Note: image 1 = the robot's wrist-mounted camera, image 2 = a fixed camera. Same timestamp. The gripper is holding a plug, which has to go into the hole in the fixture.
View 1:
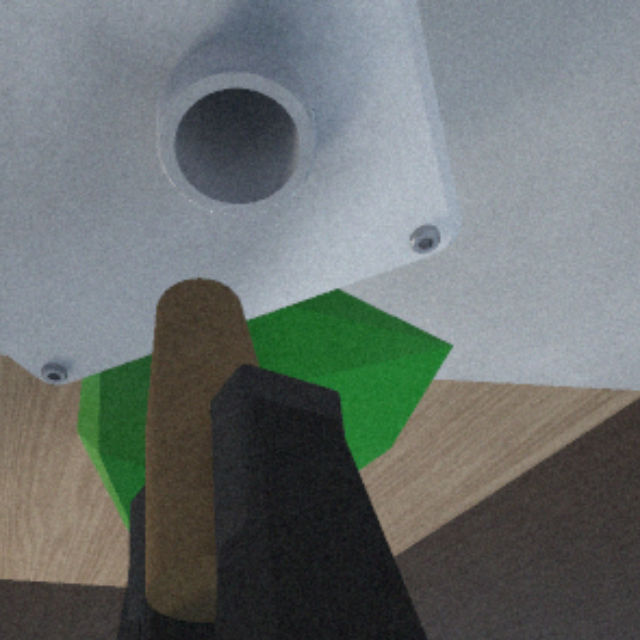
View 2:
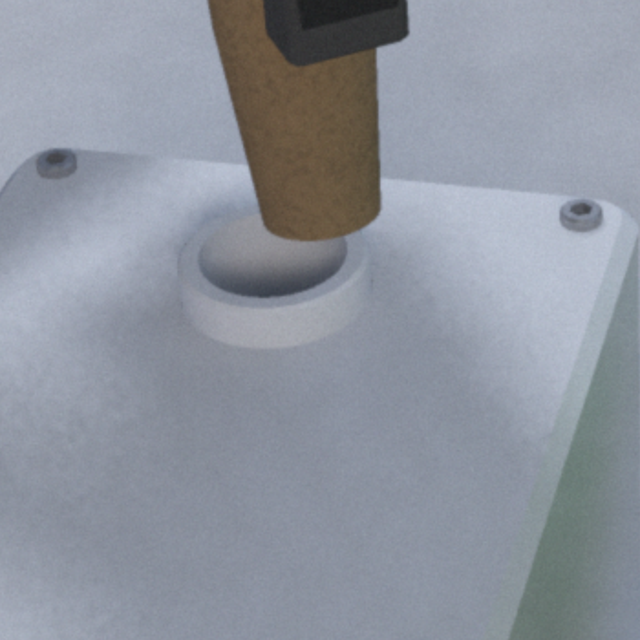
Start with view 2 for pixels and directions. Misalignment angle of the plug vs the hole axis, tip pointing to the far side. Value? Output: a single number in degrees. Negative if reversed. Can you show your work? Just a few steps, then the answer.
If it were straight, the plug would be seen about 56° from end-on
It's seen about 63° from end-on
Its back end leans 63 - 56 = 7° to the far side, so its tip points to the near side
=> -7
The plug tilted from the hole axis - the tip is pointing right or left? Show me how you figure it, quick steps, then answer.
Tip at (321, 212)
10 mm back along its center line: (307, 111)
If it were straight, that would be at (313, 117)
The difference has a component of 5.4 px left
At about 11.53 px/mm, that's 5.4 / 11.53 = 0.5 mm
Its back end leans asin(0.5 / 10) = 3° that way, so its tip points right
=> right
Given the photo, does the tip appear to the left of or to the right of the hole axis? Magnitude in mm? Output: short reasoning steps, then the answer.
Tip at (321, 212), hole at (272, 253)
Gap along the axis ≈ 12.5 mm
Pushed straight in, it lands at (332, 327)
Its miss has a component of 52.1 px right
Scale that way ≈ 10.74 px/mm
Offset = 52.1 / 10.74 = 4.9 mm
=> 4.9 mm right
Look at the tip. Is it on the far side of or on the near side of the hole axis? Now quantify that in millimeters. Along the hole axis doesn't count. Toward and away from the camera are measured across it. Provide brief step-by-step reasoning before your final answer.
View 2: tip at (321, 212), hole at (272, 253)
View 1: tip at (199, 313), hole at (238, 151)
Let g be the gap along the axis, d the offset away from view 2's camera, and s the offset to the right in view 2
s ≈ 4.9 mm
In view 2 it looks 3.1 mm out along the axis: 0.82 g + 0.57 d - 0.01 s = 3.1
In view 1 it looks 17.2 mm out along the axis: 0.6 g - 0.54 d + 0.59 s = 17.2
Solving: g = 12.6 mm, d = -12.5 mm
=> 12.5 mm to the near side
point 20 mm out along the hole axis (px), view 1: (247, 285)
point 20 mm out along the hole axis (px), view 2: (254, 73)
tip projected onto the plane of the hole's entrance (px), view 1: (197, 238)
